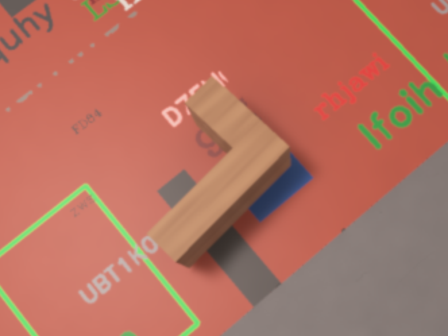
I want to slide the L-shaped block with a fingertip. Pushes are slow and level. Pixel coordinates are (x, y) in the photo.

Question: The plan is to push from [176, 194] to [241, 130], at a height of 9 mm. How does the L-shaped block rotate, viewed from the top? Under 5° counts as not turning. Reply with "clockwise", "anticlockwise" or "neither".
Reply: clockwise
